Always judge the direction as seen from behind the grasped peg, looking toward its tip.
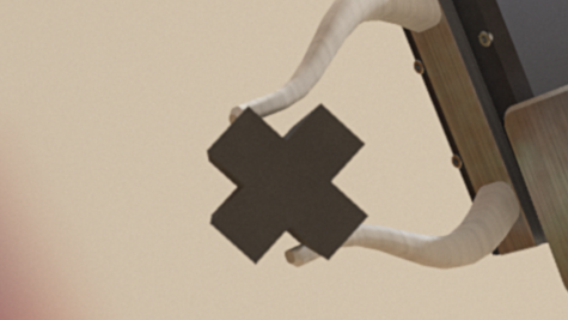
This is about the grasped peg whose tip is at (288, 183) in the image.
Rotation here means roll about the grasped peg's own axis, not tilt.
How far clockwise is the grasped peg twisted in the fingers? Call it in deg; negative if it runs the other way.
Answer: 25
